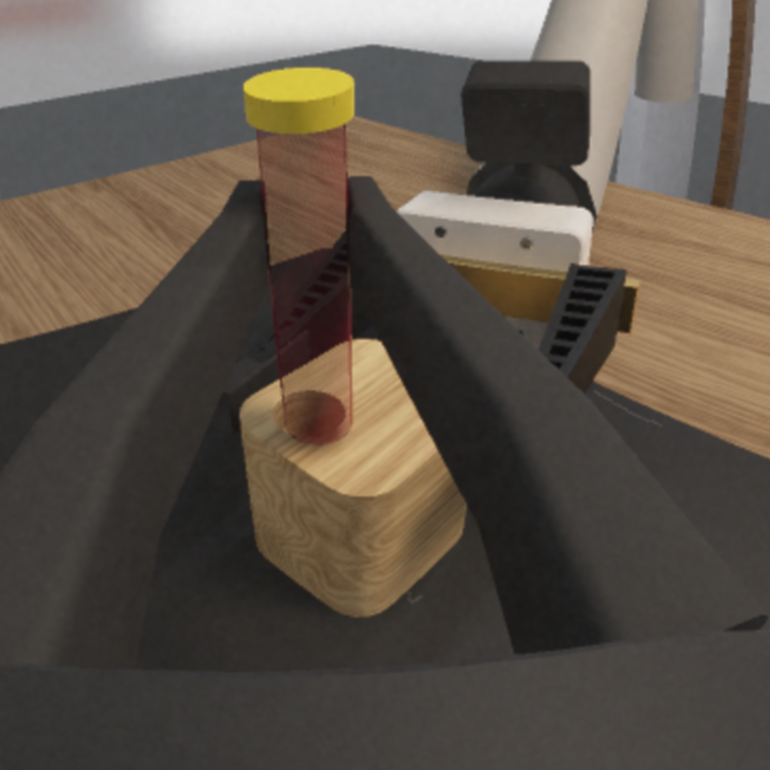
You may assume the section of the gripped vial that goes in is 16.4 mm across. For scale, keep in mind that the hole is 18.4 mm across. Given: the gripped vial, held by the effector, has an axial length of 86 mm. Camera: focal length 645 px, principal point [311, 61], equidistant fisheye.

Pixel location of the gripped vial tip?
[318, 423]
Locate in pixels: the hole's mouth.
[309, 412]
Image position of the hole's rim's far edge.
[308, 390]
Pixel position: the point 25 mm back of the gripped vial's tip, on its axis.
[314, 347]
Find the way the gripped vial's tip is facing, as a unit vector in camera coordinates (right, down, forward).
[0.05, 0.96, 0.26]
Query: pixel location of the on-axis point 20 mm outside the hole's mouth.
[306, 351]
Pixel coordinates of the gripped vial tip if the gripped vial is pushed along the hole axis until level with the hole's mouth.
[319, 431]
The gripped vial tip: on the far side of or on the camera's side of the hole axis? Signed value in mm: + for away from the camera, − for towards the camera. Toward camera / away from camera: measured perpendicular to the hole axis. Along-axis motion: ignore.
-7.1
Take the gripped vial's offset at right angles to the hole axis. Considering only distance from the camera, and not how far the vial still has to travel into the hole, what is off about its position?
It is too close to the camera
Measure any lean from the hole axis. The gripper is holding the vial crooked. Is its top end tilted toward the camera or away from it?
toward
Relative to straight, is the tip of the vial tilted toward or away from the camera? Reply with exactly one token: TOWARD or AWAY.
AWAY
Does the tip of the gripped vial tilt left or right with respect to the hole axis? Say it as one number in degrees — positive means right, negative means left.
1
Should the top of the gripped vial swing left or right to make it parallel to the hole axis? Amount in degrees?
1 deg right
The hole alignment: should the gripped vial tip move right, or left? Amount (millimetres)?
2.3 mm left
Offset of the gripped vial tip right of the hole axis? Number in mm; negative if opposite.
2.3
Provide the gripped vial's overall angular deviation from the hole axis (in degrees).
5
